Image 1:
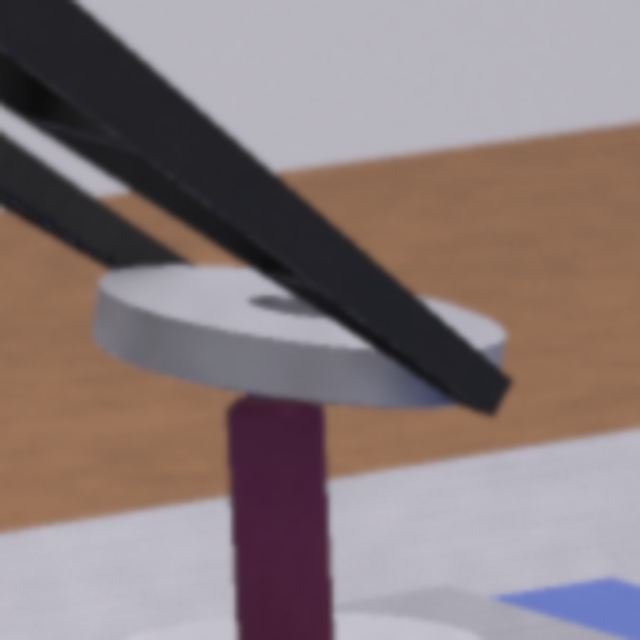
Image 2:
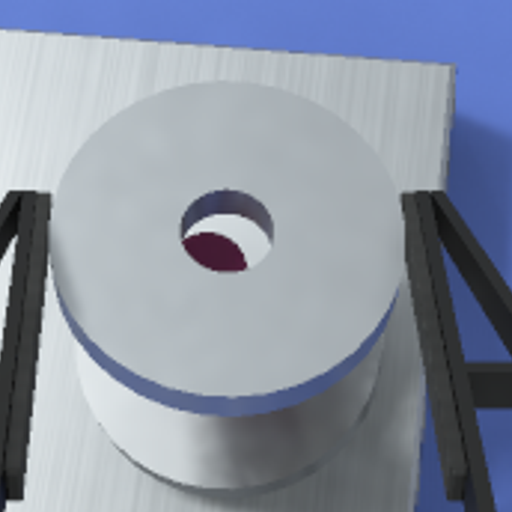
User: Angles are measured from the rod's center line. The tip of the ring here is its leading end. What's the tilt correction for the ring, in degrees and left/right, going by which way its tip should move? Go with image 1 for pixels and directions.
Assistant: 10.5° right
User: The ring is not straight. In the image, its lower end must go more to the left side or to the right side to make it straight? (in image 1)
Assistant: right
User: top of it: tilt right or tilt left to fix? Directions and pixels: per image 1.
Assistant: left
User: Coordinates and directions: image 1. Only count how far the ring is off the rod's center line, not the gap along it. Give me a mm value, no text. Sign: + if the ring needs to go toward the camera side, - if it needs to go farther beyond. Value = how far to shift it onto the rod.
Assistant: -2.0
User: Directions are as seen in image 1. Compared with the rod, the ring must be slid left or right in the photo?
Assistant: Left
